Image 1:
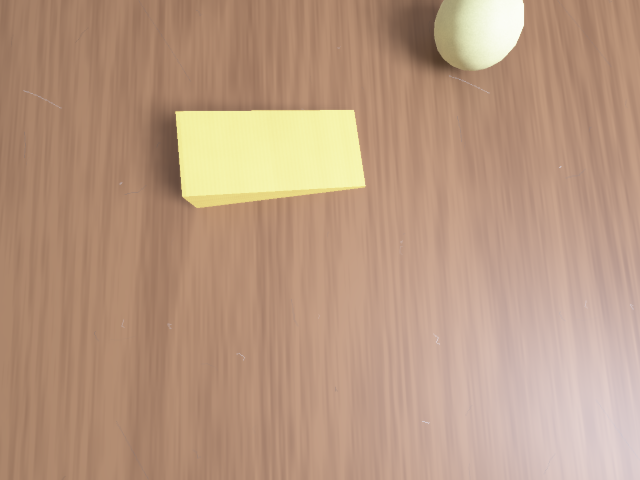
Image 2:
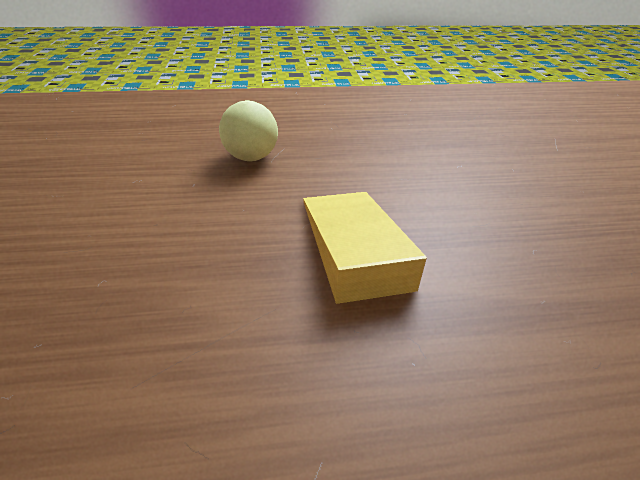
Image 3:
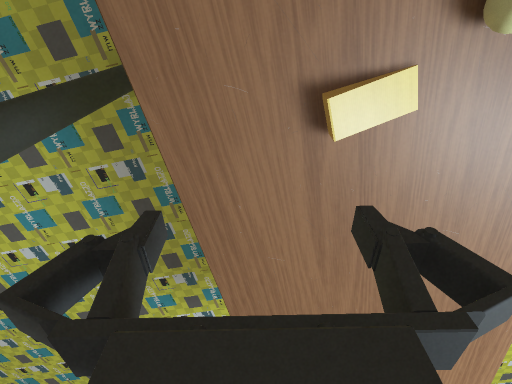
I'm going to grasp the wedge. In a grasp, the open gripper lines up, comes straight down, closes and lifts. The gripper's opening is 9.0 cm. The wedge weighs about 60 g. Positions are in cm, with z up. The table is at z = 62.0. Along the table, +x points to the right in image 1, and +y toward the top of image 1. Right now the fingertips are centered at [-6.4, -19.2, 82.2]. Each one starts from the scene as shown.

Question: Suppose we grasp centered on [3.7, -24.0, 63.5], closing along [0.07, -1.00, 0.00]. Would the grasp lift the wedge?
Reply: No

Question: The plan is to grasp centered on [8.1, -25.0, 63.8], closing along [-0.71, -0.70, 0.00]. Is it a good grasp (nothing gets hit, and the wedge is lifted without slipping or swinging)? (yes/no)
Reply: no

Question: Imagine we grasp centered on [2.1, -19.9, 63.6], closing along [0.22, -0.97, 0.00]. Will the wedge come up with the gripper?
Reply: Yes

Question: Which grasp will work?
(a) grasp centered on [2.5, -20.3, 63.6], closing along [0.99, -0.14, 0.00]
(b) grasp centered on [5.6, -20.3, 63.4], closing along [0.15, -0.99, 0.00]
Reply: (b)

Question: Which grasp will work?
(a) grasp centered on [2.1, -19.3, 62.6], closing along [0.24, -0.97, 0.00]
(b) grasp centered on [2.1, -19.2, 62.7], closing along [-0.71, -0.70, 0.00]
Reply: (a)

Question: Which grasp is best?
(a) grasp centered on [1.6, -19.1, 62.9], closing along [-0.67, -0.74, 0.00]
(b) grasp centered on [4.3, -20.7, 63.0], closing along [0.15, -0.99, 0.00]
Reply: (b)
